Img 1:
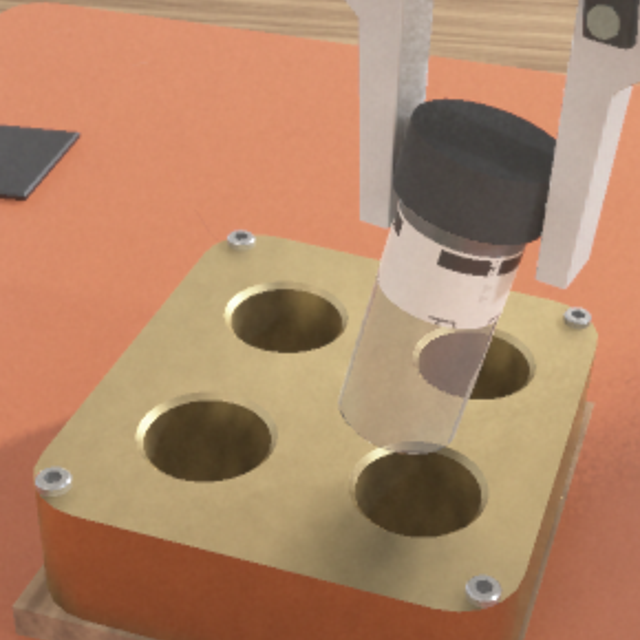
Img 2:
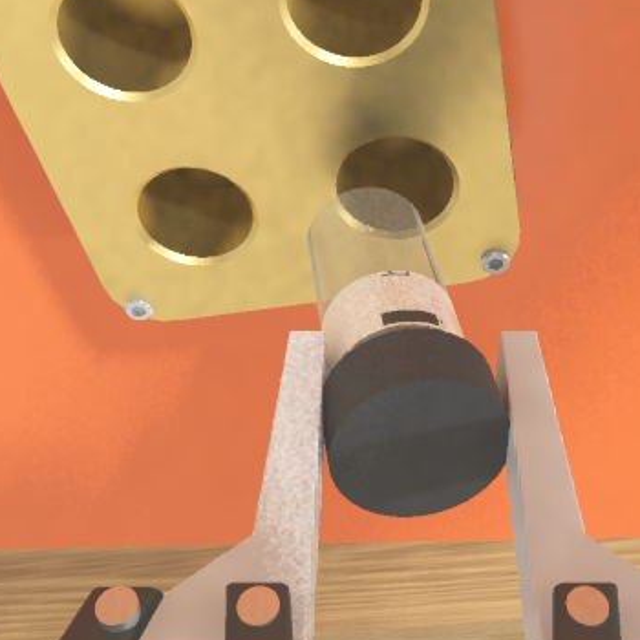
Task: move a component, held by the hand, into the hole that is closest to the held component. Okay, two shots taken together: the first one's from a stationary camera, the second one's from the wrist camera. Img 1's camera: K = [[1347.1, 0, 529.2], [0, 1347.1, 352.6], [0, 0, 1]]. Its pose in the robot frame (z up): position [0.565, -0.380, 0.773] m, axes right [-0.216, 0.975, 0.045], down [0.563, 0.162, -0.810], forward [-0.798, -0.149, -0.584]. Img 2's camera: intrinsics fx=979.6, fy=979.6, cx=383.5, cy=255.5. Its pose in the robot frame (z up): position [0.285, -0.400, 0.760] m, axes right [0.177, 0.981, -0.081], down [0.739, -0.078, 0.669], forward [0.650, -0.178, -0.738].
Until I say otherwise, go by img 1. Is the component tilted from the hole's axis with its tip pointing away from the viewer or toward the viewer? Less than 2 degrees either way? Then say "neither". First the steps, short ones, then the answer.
If it were straight, the component would be seen about 50° from end-on
It's seen about 54° from end-on
Its back end leans 54 - 50 = 4° away from the viewer, so its tip points toward the viewer
Answer: toward

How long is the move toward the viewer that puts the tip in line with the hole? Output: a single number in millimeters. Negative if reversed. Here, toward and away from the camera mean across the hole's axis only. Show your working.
Img 1: tip at x=396, y=418, hole at x=419, y=487
Img 2: tip at x=364, y=235, hole at x=394, y=189
Let g be the gap along the axis, d the offset away from img 1's camera, and s the offset to the right in img 1
s ≈ -5.0 mm
In img 1 it looks 11.3 mm out along the axis: 0.73 g + 0.68 d + 0.01 s = 11.3
In img 2 it looks 8.0 mm out along the axis: 0.61 g - 0.73 d - 0.3 s = 8.0
Solving: g = 13.4 mm, d = 2.3 mm
Answer: 2.3

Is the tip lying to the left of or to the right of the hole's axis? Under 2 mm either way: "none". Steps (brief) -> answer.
Tip at x=396, y=418, hole at x=419, y=487
Gap along the axis ≈ 13.4 mm
Pushed straight in, it lands at x=391, y=476
Its miss has a component of 28.6 px to the left
Scale that way ≈ 5.75 px/mm
Offset = 28.6 / 5.75 = 5.0 mm
Answer: left

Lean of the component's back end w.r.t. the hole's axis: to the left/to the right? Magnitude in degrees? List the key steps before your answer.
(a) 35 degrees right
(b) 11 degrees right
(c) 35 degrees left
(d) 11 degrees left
Tip at x=396, y=418
50 mm back along its center line: x=484, y=161
If it were straight, that would be at x=419, y=157
The difference has a component of 65.8 px to the right
At about 6.75 px/mm, that's 65.8 / 6.75 = 9.7 mm
Its back end leans asin(9.7 / 50) = 11° that way, so its tip points to the left
Answer: b
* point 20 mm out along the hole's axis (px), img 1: x=428, y=398
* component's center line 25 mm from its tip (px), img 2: x=387, y=320
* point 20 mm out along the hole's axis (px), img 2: x=395, y=260
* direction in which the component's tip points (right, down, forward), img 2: [-0.16, -0.55, 0.82]
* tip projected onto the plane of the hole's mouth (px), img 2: x=365, y=189

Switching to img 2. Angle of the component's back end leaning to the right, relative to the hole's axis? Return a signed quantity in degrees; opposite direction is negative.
9

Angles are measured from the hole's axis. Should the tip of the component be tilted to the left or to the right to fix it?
The tip should be tilted to the right.
